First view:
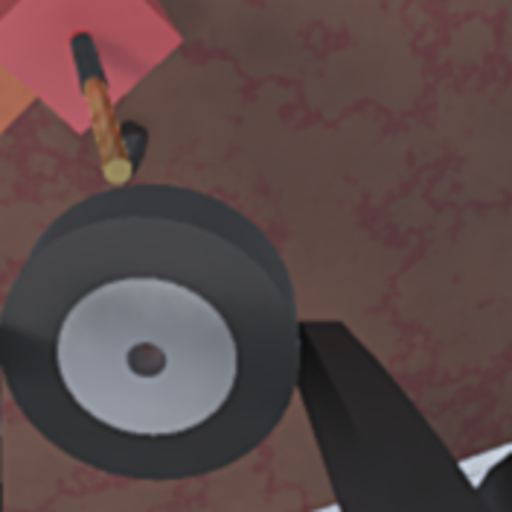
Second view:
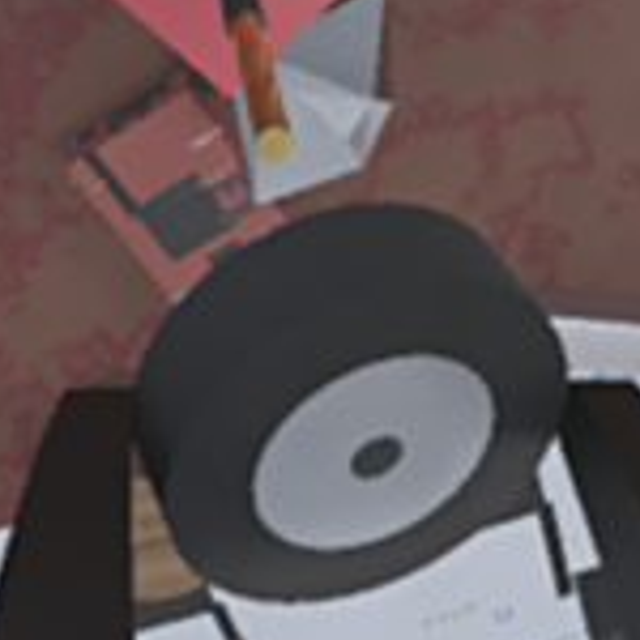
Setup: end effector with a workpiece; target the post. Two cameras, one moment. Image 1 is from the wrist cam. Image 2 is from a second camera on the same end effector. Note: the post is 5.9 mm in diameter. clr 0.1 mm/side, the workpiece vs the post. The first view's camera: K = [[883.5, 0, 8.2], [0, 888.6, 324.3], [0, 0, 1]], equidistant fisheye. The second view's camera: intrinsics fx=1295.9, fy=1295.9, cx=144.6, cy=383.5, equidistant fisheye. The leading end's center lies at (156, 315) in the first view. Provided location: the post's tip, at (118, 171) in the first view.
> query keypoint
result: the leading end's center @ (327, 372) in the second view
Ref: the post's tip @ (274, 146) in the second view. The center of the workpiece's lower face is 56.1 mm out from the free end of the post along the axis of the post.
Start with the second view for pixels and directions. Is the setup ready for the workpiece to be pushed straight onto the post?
Not yet. Tilt the workpiece's back end 13 deg left and 10 deg towards the camera, pivoting on its leading end. Move the workpiece 1.3 mm towards the camera. Then guide it straight on.
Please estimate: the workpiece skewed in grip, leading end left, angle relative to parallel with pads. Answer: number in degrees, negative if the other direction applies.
+15
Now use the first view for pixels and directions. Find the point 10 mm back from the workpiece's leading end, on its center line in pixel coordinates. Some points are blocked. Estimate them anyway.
(149, 346)
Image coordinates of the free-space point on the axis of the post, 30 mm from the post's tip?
(137, 240)
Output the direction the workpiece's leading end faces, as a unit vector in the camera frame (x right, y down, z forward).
[0.25, -0.49, 0.84]
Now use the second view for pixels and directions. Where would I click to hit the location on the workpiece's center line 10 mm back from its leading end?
(361, 431)
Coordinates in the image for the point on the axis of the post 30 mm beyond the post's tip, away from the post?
(298, 246)
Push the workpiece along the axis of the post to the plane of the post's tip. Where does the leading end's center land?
(277, 153)
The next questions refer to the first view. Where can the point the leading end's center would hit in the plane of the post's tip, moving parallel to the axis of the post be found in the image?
(116, 166)
